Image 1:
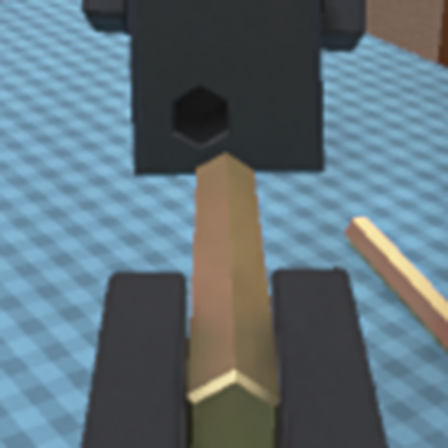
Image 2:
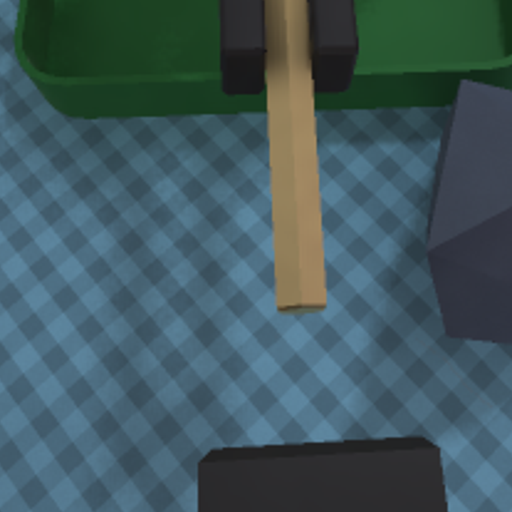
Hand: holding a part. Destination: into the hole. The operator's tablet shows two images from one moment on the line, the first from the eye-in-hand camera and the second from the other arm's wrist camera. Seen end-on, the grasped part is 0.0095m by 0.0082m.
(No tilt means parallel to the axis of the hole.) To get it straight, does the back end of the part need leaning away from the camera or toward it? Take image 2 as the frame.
Away from the camera
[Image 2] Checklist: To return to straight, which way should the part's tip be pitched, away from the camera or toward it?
The tip should be pitched 9° toward the camera.
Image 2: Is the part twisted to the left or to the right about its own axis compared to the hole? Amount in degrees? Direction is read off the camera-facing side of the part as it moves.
Left, 4°
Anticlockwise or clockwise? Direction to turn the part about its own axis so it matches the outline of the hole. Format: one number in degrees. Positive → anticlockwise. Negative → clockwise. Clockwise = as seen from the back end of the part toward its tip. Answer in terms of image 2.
4
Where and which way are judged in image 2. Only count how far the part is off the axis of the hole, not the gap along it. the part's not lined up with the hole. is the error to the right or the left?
to the left
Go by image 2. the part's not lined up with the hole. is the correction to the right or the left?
to the right
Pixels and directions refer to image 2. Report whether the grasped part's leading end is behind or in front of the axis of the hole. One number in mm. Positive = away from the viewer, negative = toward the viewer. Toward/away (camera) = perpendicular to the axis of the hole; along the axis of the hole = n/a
-1
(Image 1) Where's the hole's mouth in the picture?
[200, 117]
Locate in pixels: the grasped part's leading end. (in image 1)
[224, 186]
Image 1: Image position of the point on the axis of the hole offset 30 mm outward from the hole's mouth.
[198, 218]
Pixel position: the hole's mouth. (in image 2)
[335, 460]
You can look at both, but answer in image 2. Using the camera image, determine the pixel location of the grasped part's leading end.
[301, 311]
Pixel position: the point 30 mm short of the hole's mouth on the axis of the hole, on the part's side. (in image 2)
[320, 269]
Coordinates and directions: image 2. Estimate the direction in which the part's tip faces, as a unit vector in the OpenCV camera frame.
[0.06, 0.93, -0.36]
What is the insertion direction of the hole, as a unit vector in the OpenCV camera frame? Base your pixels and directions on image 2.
[0.07, 0.87, -0.50]
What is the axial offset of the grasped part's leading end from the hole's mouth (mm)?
23 mm
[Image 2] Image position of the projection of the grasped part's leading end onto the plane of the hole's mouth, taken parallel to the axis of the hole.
[311, 461]
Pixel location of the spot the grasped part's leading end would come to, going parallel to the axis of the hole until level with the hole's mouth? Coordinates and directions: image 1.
[222, 113]
